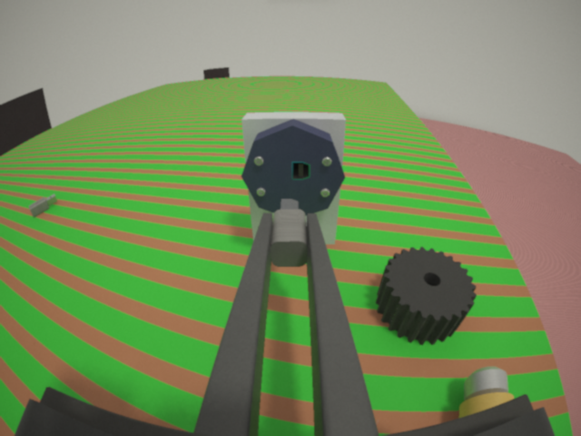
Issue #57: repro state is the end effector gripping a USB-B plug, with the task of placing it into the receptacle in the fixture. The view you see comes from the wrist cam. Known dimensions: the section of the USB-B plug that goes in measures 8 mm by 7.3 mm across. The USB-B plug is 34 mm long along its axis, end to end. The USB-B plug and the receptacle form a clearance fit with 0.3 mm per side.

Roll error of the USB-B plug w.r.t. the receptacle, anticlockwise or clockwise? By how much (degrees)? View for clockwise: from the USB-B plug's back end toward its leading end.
1 degree anticlockwise
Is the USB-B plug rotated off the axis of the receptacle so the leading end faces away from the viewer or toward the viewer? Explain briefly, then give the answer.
If it were straight, the USB-B plug would be seen about 32° from end-on
It's seen about 30° from end-on
Its back end leans 32 - 30 = 2° toward the viewer, so its leading end points away from the viewer
So: Away
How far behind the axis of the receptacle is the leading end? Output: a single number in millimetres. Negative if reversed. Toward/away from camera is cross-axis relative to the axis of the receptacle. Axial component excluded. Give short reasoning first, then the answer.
Leading end at (289, 206), receptacle at (300, 170)
Gap along the axis ≈ 16.1 mm
Pushed straight in, it lands at (291, 189)
Its miss has a component of 19.1 px away from the viewer
Scale that way ≈ 1.83 px/mm
Offset = 19.1 / 1.83 = 10.4 mm
So: +10.4
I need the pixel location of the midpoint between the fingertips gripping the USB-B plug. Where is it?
(289, 228)
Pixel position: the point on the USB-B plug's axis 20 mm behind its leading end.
(289, 232)
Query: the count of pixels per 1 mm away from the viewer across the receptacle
1.9
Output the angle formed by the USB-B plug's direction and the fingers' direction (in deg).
0
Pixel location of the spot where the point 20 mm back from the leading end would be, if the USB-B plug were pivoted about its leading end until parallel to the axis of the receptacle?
(287, 233)
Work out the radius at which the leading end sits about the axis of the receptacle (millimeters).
11.2
